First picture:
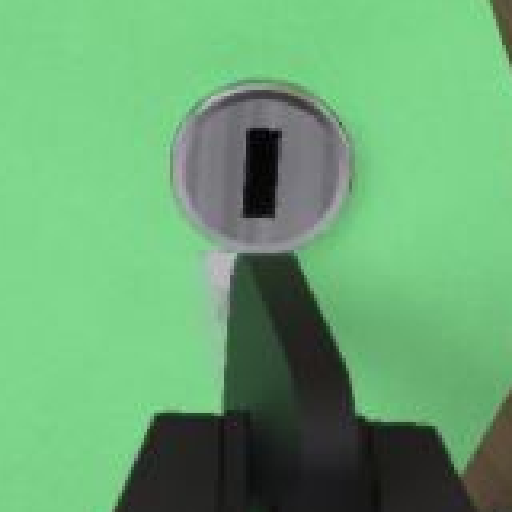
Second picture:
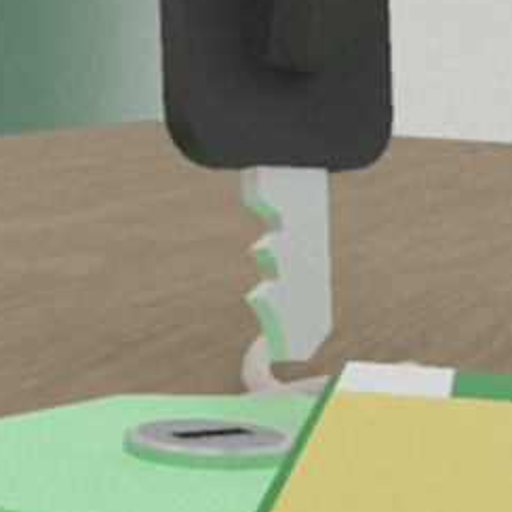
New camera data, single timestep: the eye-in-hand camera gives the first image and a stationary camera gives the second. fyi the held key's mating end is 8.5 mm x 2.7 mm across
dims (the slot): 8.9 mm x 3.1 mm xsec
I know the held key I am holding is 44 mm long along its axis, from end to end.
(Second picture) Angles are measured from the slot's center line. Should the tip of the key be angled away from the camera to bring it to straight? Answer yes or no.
yes
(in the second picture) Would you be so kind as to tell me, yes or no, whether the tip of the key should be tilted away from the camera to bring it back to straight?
Yes
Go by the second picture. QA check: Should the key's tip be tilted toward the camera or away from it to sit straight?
The tip should be tilted 10.1° away from the camera.
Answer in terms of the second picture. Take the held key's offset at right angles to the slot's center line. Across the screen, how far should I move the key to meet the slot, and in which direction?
7 mm to the left
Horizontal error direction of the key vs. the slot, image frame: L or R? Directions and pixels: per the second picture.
R
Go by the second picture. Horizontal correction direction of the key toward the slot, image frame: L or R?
L
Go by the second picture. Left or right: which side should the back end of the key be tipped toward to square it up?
Right
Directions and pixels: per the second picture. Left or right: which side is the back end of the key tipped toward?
Left
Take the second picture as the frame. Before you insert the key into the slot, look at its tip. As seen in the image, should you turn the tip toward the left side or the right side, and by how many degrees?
The left side, 5.1 degrees
